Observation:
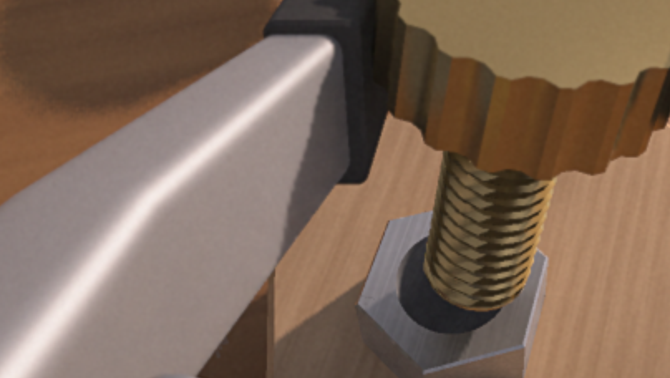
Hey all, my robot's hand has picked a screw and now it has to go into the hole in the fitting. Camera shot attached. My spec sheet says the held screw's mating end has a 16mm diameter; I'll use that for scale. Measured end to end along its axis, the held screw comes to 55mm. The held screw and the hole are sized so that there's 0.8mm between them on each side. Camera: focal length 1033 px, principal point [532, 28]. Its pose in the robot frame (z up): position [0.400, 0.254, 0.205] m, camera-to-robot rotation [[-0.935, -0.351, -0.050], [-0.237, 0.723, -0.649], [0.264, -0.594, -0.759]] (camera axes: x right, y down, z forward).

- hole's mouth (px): [453, 280]
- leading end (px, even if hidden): [476, 269]
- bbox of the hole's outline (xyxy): [396, 230, 510, 333]
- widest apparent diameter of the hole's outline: 115 px
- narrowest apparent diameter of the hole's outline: 104 px
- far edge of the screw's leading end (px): [473, 230]
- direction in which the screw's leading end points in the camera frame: [-0.18, 0.77, 0.61]
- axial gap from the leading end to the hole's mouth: 5 mm
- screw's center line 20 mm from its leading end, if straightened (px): [474, 196]
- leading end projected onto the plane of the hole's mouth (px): [476, 284]
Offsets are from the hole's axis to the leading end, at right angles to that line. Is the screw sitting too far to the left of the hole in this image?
No
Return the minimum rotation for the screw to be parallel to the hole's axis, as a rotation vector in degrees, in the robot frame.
[-11, 6, 3]
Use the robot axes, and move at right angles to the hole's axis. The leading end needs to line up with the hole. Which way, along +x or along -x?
+x
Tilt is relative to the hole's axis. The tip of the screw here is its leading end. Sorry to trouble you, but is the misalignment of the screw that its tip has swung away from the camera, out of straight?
No
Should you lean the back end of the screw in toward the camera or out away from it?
toward
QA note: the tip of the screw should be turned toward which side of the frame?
Right
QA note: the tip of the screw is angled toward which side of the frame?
Left
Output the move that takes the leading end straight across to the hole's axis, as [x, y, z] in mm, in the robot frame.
[3.5, 0.1, -0.9]
